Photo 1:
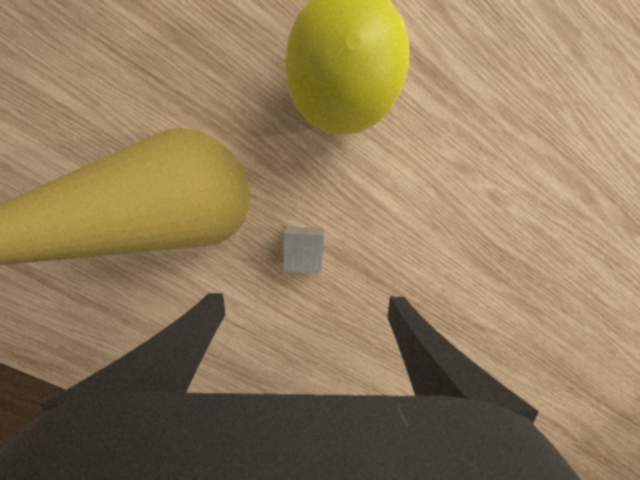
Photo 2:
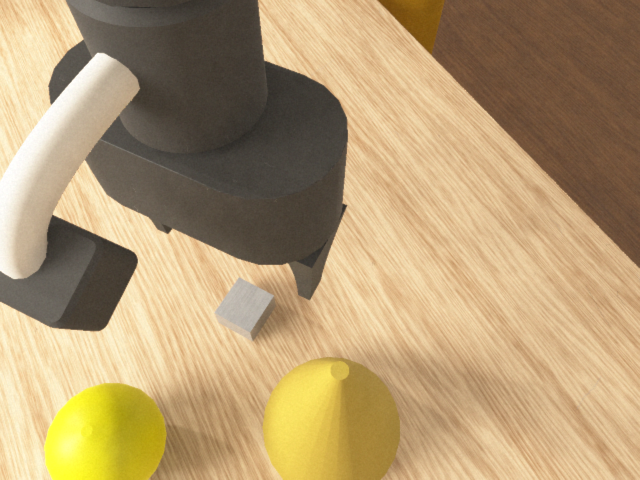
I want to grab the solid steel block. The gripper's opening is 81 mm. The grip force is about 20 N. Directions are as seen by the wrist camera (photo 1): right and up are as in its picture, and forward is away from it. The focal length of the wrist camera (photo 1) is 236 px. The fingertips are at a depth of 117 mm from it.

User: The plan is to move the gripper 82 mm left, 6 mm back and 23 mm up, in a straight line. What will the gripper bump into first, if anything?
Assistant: Nothing

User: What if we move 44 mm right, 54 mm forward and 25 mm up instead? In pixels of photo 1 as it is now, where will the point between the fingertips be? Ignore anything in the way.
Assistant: (372, 250)

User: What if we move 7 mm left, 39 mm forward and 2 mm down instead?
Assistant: (298, 292)

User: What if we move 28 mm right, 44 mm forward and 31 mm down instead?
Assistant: (351, 333)

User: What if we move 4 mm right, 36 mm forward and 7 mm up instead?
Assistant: (316, 279)
